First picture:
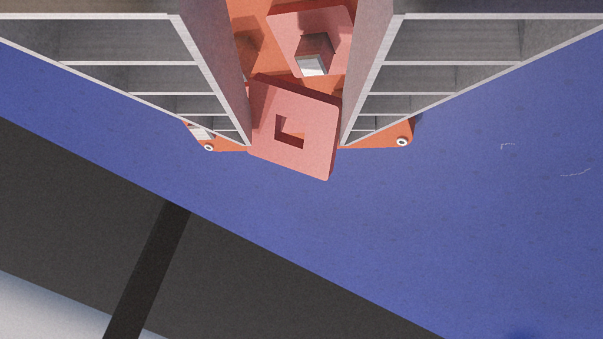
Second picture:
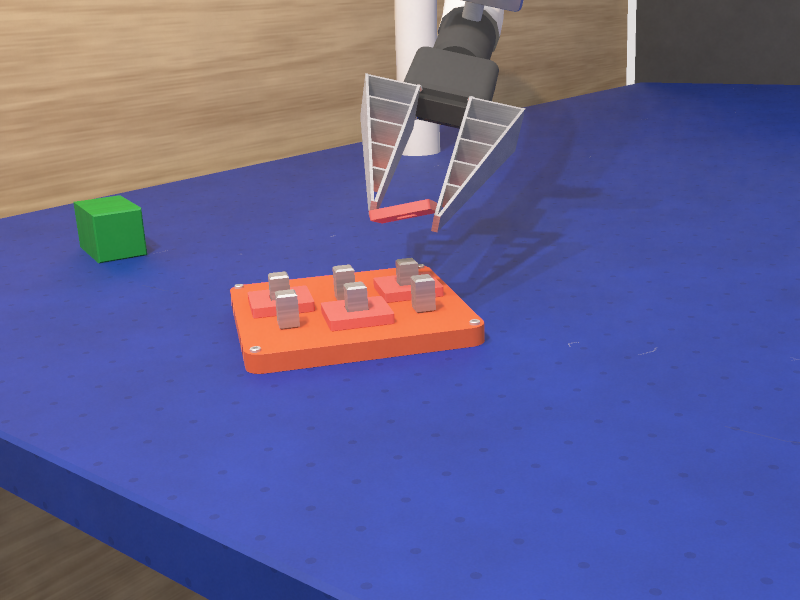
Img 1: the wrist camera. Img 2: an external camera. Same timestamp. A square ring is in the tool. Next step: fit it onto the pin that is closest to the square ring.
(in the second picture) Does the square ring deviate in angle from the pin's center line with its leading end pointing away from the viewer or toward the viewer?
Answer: Toward

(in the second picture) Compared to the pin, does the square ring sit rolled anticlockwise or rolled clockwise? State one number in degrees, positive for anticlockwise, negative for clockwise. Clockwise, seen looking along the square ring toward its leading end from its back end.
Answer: -21

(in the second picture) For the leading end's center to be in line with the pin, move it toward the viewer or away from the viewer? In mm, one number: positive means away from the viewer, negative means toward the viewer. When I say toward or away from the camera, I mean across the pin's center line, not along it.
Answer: 3.1

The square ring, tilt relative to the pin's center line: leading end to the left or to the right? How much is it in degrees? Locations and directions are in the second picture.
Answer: Right, 7°
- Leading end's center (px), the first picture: [295, 123]
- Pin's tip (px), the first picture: [310, 67]
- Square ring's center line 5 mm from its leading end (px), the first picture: [290, 131]
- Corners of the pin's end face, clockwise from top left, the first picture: [296, 60], [316, 58], [323, 74], [304, 76]
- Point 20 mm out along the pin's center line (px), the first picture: [297, 106]
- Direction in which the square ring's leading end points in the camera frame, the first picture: [0.40, -0.58, 0.71]
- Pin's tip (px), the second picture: [406, 260]
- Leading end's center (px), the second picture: [405, 216]
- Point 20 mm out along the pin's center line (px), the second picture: [404, 224]
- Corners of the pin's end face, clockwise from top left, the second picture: [397, 259], [412, 257], [415, 261], [400, 262]
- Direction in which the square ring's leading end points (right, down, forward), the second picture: [0.18, 0.98, 0.01]
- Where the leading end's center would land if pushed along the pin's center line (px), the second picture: [407, 261]
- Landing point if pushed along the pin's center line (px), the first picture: [312, 73]

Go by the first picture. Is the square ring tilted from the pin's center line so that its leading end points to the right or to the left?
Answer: Right

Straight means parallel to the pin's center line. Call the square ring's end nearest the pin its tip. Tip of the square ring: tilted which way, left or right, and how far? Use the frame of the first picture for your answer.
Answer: 13° to the right

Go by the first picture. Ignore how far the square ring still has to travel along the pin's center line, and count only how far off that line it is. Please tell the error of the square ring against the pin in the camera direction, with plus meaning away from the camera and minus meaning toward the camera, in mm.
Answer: +2.7 mm

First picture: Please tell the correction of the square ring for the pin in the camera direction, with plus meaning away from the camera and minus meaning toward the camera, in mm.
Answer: -2.7 mm
